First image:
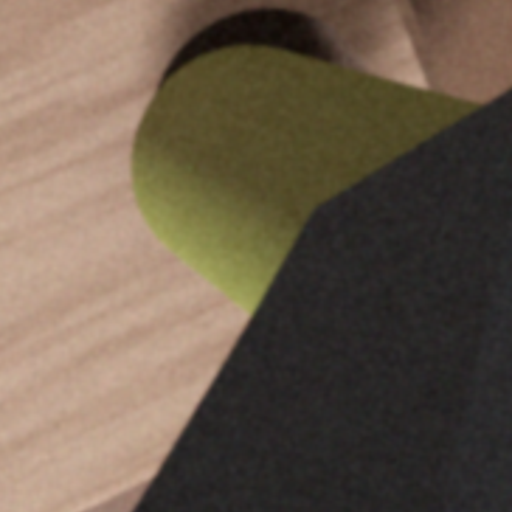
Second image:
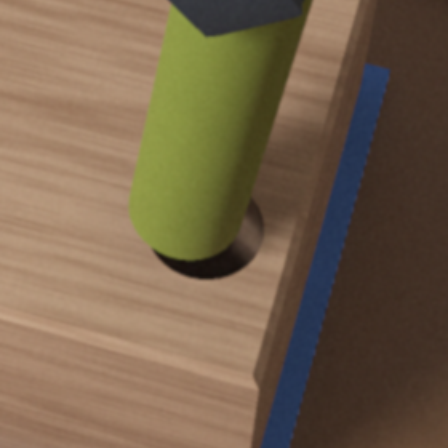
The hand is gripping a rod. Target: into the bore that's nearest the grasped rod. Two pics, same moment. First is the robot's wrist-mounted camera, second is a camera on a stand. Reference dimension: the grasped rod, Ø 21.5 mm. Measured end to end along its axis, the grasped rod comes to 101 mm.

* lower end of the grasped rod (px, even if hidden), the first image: x=241, y=157
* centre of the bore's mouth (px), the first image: x=265, y=120
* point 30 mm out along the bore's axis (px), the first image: x=326, y=181
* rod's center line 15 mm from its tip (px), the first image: x=280, y=176
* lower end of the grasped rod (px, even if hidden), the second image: x=184, y=213
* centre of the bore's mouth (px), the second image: x=205, y=227
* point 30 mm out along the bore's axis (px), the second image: x=211, y=145
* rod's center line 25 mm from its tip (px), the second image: x=202, y=144
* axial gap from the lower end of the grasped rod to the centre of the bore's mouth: 5.2 mm
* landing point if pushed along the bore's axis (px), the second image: x=183, y=227
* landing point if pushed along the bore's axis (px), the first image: x=232, y=147
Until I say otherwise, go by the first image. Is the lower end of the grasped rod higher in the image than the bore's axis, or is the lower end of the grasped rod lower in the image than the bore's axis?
lower
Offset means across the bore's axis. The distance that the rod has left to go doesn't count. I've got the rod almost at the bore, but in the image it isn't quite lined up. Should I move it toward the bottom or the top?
top
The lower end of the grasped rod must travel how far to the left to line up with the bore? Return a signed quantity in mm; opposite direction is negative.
-3.3
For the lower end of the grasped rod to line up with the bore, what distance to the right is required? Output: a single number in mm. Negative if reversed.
+3.3
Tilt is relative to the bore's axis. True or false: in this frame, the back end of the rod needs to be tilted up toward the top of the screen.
False
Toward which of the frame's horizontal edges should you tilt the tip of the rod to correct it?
Toward the top edge
